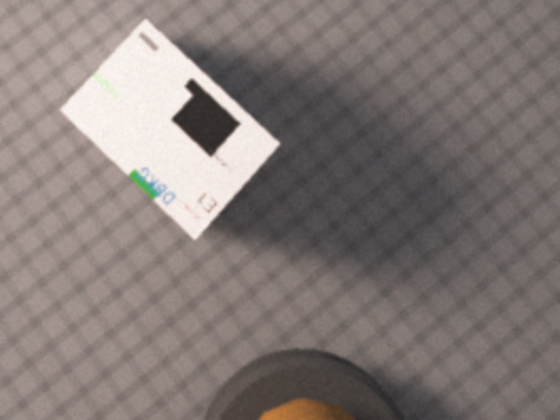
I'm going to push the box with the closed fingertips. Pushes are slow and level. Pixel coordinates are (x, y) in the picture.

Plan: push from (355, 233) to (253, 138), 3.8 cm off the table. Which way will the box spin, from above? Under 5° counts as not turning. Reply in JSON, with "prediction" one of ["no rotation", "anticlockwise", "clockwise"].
{"prediction": "anticlockwise"}
